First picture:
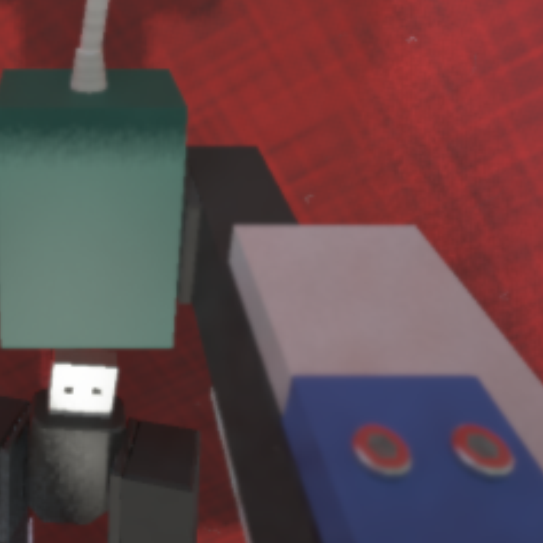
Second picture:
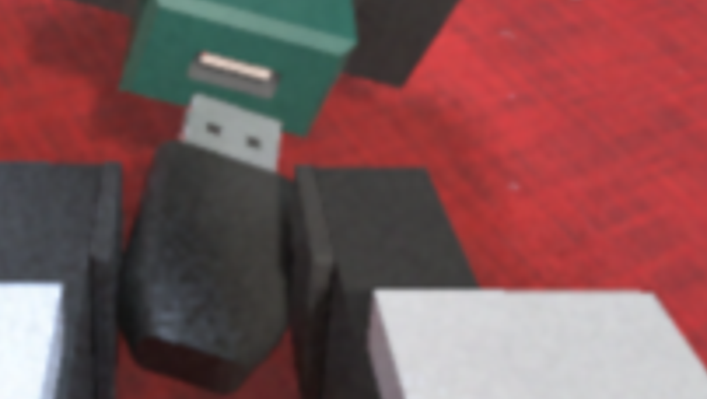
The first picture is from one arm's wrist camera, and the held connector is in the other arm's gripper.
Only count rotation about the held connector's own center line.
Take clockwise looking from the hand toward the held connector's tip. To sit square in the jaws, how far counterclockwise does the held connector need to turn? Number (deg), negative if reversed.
17
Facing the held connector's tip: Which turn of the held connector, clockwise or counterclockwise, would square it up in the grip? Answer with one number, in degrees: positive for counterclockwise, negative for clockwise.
-17
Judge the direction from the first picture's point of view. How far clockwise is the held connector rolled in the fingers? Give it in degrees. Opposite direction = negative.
-17
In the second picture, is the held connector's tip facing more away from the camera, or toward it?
away
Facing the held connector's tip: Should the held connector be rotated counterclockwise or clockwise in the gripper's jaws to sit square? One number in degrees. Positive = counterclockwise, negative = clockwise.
-17
